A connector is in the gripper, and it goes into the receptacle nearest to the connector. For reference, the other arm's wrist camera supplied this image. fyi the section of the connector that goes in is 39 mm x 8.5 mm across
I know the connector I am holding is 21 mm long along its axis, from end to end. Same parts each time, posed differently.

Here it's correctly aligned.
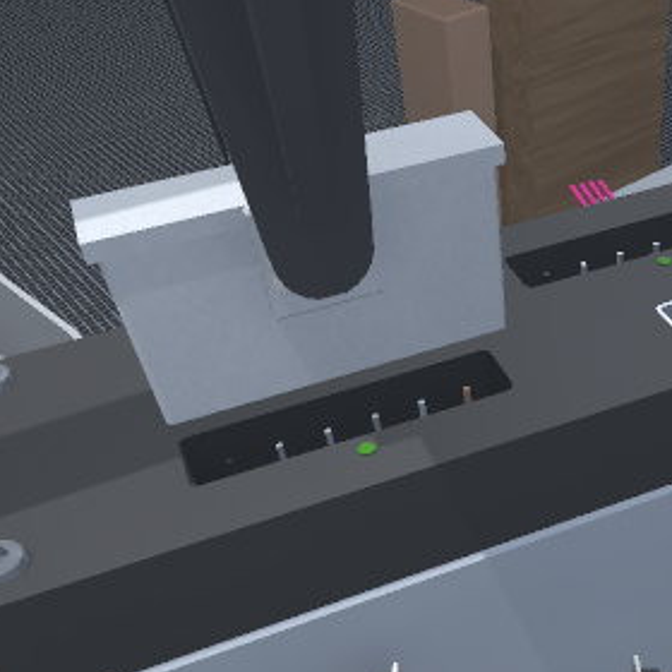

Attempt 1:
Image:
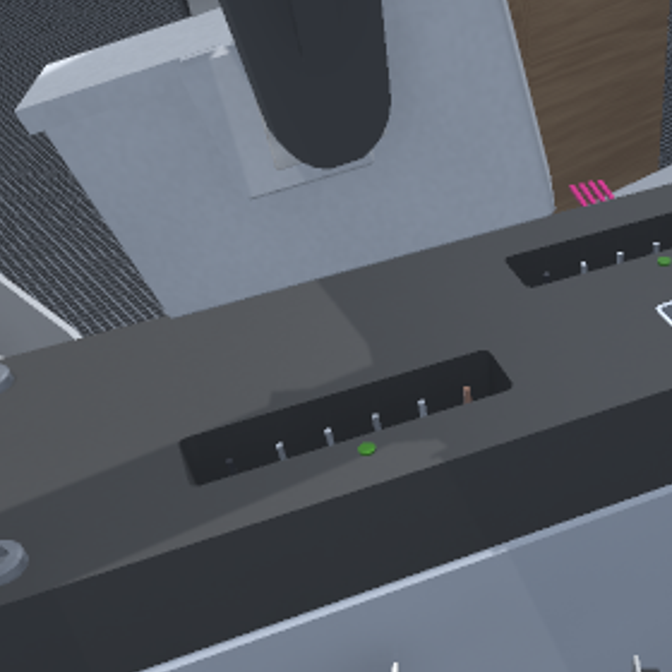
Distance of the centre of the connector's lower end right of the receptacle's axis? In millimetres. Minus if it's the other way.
5

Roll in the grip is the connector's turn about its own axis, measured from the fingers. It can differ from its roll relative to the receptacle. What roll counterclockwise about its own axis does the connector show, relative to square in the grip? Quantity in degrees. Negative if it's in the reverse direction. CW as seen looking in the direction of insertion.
-27

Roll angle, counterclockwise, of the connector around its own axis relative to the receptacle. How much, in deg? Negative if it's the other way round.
-21

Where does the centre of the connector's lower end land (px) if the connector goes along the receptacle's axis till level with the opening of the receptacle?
[394, 435]

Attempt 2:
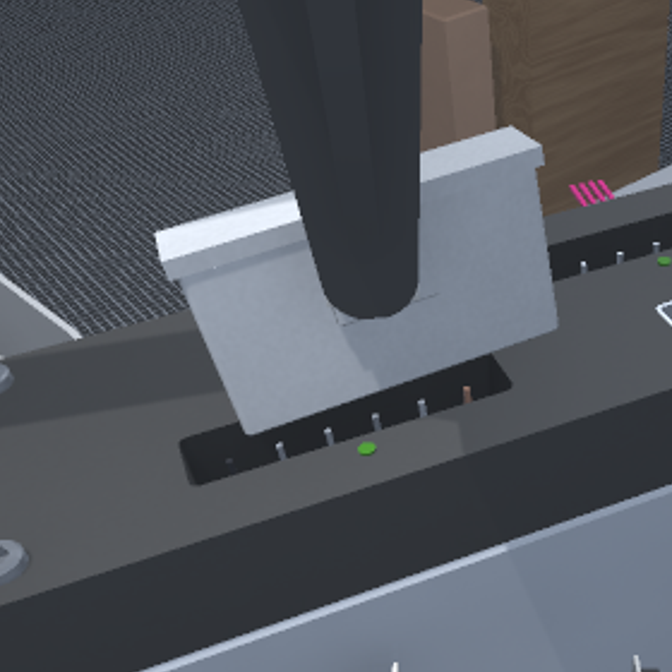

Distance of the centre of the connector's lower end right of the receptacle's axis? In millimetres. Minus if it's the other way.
7

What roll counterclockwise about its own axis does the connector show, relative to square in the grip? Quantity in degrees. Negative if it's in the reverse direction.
14

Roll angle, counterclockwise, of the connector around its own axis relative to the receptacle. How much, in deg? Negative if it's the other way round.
-1

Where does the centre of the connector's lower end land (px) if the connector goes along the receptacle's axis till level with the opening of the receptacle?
[403, 390]

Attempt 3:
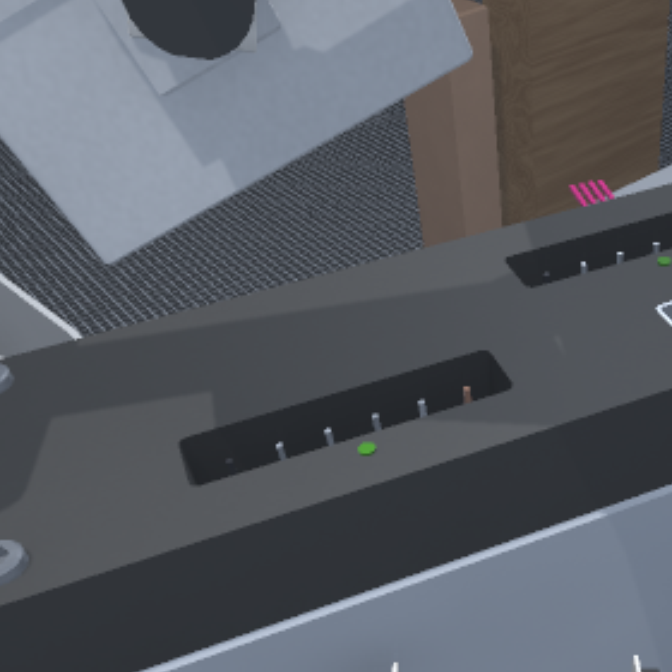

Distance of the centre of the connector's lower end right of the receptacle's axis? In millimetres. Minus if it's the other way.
0

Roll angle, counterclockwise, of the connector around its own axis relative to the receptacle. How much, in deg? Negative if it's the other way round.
-8

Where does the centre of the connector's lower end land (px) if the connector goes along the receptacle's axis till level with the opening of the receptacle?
[347, 413]

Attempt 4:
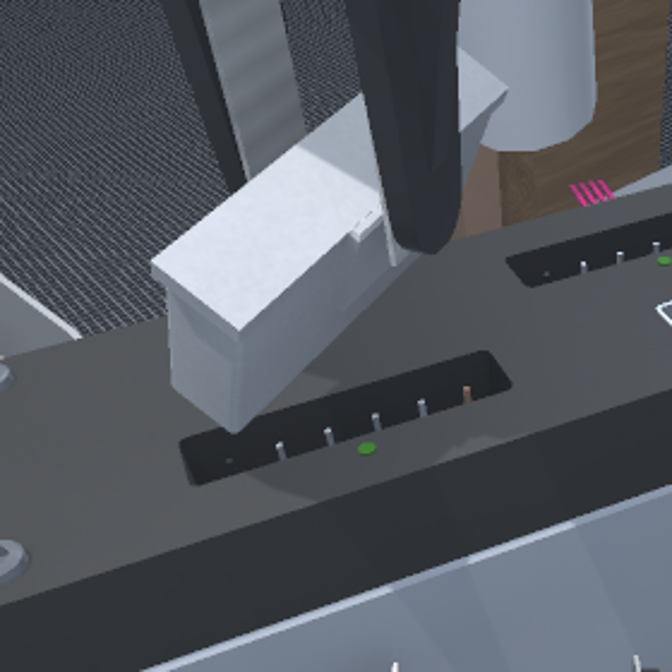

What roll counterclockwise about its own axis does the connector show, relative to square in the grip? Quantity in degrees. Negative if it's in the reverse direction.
-11

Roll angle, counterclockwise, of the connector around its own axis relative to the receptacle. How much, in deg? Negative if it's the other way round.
35

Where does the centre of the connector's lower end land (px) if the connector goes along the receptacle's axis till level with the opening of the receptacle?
[344, 394]

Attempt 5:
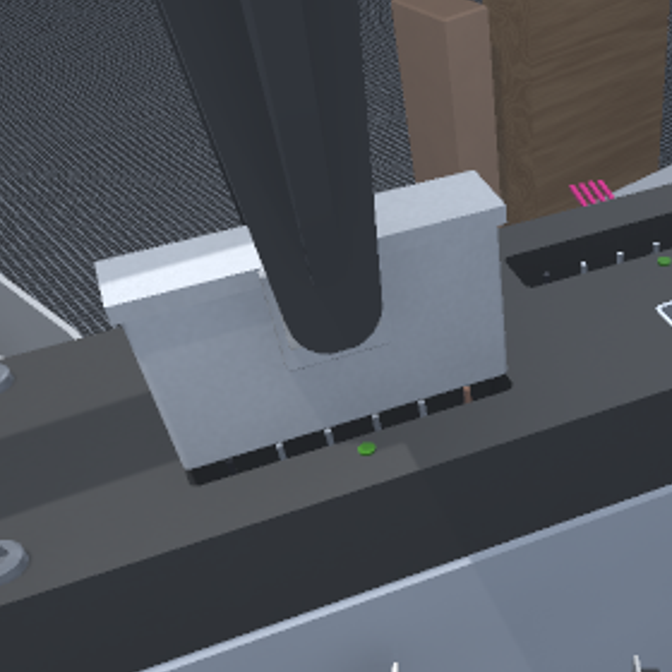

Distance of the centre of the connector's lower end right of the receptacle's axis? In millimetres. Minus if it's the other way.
0

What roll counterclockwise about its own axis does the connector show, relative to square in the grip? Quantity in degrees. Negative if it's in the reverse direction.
0

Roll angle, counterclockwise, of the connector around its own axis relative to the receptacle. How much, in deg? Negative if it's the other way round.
0

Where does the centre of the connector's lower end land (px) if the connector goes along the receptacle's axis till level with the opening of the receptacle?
[347, 413]
